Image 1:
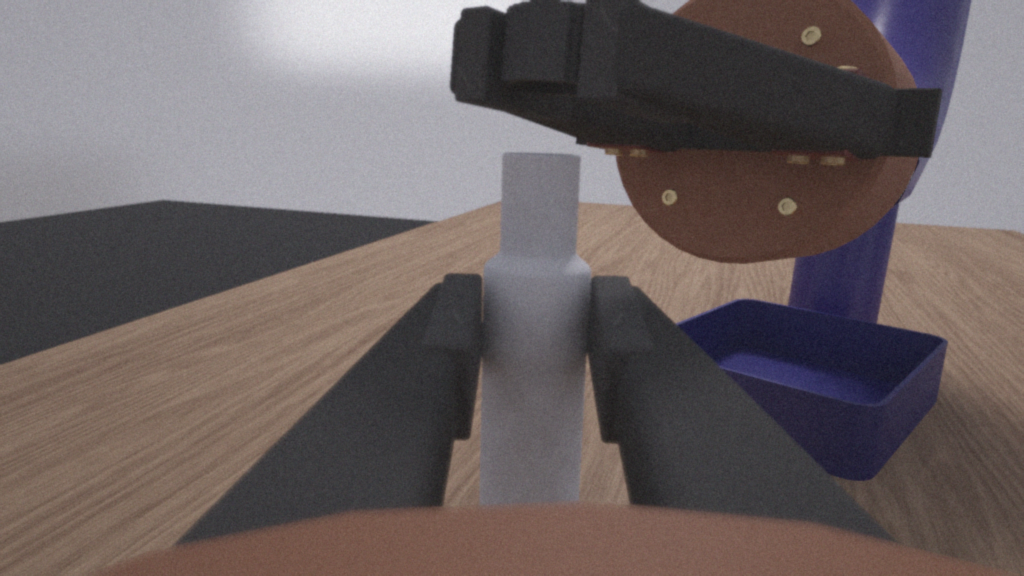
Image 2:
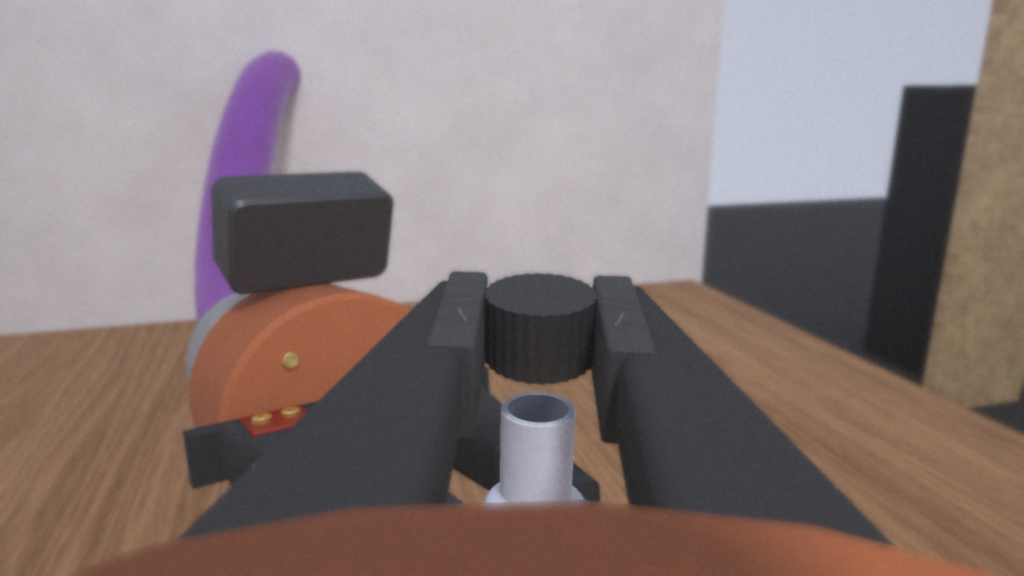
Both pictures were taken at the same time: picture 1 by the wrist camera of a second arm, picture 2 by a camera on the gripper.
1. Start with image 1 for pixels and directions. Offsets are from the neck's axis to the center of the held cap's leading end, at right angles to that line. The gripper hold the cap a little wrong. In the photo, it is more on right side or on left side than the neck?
Right side
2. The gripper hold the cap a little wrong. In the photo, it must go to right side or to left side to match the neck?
Left side
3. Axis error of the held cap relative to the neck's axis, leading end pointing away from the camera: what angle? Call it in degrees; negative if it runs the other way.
-4
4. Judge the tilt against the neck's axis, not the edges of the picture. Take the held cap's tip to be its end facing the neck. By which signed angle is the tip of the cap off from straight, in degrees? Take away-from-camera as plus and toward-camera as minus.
-4°
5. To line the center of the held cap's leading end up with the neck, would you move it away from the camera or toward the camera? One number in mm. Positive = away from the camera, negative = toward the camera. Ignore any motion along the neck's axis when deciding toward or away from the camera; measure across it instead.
-2.3
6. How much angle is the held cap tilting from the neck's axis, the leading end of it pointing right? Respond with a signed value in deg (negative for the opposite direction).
-3
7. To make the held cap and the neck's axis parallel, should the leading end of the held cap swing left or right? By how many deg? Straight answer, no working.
right, 3°
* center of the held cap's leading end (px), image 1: (554, 88)
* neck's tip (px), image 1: (541, 153)
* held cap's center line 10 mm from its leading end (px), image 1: (560, 29)
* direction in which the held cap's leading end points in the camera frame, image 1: [-0.09, 0.98, 0.16]
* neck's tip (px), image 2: (538, 408)
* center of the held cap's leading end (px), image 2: (539, 357)
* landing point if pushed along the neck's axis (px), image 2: (537, 415)
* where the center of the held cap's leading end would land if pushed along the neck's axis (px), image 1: (551, 153)
